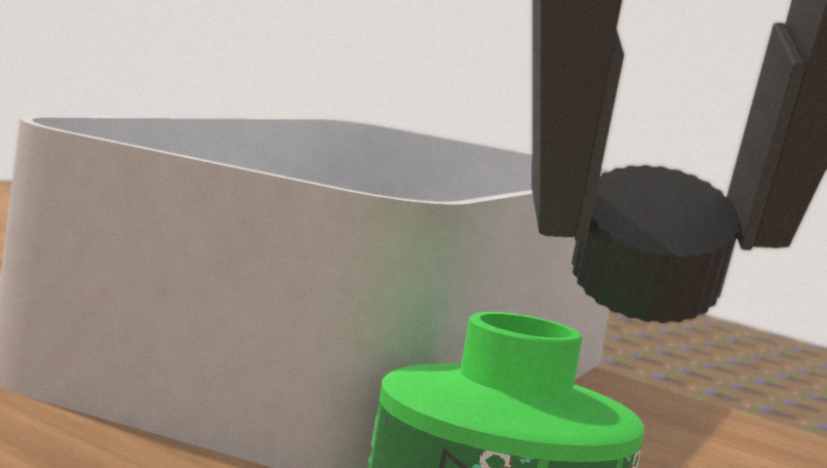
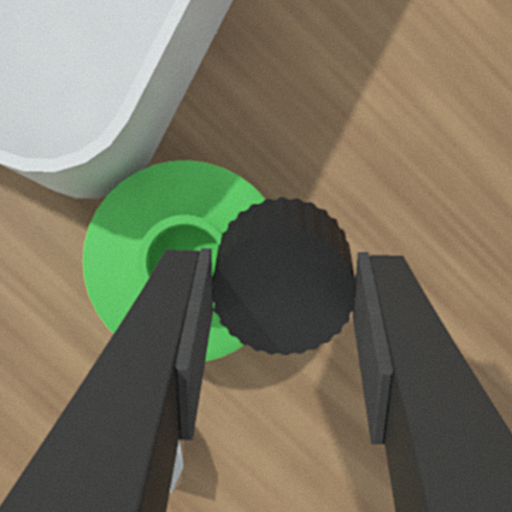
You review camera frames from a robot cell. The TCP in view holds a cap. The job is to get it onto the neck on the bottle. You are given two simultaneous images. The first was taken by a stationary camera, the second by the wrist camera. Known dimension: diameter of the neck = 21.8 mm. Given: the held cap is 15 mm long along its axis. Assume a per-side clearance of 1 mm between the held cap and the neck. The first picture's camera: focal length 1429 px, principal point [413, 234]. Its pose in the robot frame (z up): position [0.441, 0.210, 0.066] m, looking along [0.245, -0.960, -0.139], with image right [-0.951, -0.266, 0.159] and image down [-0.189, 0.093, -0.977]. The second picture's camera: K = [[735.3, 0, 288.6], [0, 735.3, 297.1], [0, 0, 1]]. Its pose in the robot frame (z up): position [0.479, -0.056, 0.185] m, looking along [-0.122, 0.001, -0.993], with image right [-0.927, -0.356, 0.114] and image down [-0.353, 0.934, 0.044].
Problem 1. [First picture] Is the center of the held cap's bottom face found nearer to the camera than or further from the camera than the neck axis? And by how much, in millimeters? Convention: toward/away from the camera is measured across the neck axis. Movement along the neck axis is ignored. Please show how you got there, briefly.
Leading end at [646, 274], neck at [526, 325]
Gap along the axis ≈ 13.0 mm
Pushed straight on, it lands at [634, 339]
Its miss has a component of 5.7 px further from the camera
Scale that way ≈ 0.97 px/mm
Offset = 5.7 / 0.97 = 5.9 mm
Answer: Further, 5.9 mm
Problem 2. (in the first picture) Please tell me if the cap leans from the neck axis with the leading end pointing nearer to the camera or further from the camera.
Further
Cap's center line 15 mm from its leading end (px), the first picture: [661, 210]
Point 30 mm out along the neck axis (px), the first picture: [553, 170]
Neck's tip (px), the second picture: [185, 262]
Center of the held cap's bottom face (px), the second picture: [284, 259]
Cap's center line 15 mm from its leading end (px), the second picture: [283, 294]
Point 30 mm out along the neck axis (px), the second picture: [180, 261]
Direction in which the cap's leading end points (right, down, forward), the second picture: [0.00, -0.51, 0.86]
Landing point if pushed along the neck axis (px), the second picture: [278, 259]
